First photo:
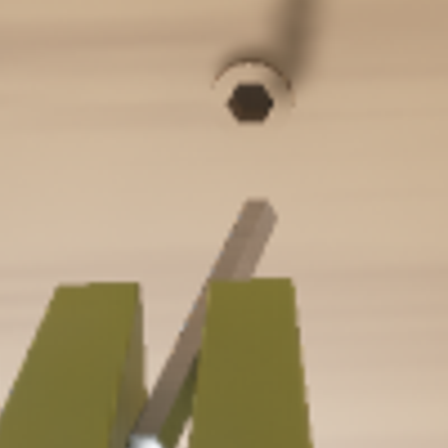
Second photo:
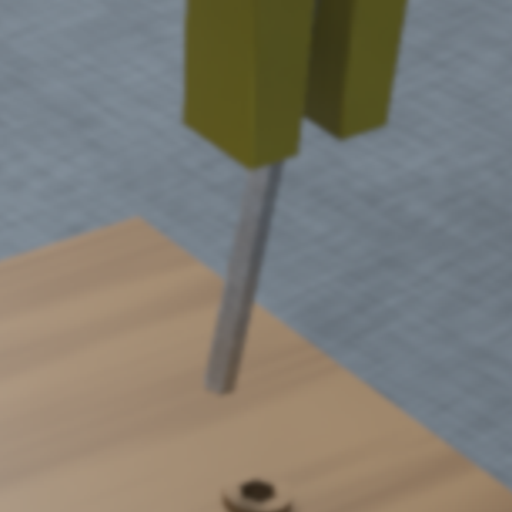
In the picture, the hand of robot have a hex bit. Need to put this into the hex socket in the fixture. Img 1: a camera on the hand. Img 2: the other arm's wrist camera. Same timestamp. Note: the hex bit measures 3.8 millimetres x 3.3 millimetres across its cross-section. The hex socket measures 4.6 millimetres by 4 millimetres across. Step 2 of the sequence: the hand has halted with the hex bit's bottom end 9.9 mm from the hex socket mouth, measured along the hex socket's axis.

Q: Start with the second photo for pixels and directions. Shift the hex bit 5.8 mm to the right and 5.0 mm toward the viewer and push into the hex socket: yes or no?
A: No. Tilt the hex bit's rear end 5° to the left and 3° toward the viewer, pivoting on its leading end. Then make that move, and slide it straight in.
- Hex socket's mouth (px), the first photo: (250, 103)
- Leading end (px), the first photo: (258, 216)
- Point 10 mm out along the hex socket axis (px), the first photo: (243, 137)
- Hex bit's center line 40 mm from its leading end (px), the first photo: (174, 395)
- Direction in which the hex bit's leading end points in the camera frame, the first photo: [0.10, -0.27, 0.96]
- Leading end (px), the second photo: (218, 387)
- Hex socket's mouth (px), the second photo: (258, 491)
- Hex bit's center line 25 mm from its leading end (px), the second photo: (261, 188)
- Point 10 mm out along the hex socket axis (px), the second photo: (267, 417)
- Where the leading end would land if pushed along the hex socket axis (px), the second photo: (210, 459)
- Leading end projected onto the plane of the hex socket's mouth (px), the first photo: (264, 179)

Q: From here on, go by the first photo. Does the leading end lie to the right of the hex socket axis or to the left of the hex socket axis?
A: Right

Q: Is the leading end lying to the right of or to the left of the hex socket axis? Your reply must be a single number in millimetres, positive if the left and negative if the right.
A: -2.6
